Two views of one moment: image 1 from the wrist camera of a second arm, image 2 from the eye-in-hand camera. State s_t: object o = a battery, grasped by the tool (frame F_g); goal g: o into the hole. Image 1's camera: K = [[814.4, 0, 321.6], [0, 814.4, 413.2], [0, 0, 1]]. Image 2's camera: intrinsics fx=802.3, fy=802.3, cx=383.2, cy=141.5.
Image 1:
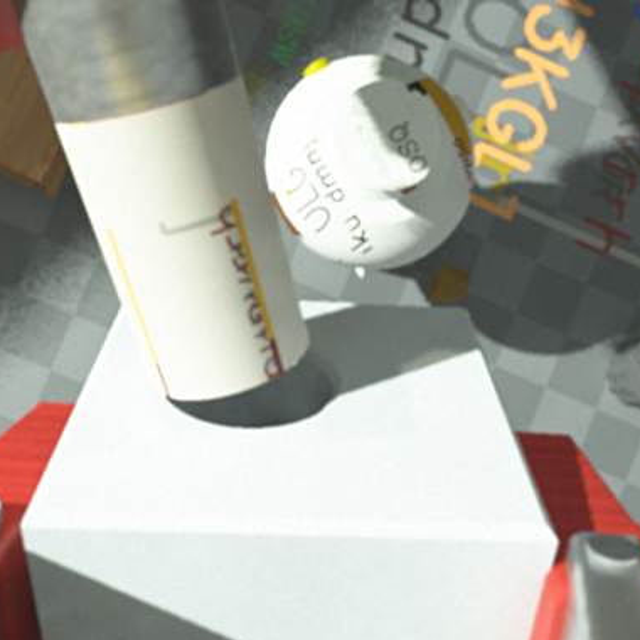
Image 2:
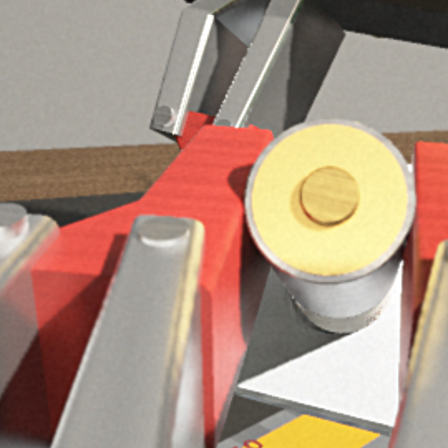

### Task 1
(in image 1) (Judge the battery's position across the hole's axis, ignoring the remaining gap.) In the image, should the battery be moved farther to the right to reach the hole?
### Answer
Yes
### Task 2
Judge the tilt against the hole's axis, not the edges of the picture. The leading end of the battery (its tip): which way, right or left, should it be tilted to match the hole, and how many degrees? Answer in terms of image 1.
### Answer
Left, 15°
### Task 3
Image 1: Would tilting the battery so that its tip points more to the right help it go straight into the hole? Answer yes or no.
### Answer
no
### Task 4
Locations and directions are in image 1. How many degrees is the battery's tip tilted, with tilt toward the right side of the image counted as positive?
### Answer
15°
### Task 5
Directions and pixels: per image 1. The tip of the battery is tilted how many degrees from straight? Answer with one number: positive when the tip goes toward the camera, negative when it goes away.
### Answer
+4°
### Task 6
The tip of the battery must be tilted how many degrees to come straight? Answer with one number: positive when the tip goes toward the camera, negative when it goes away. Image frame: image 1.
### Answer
-4°
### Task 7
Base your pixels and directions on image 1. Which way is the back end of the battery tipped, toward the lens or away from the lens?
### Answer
Away from the lens
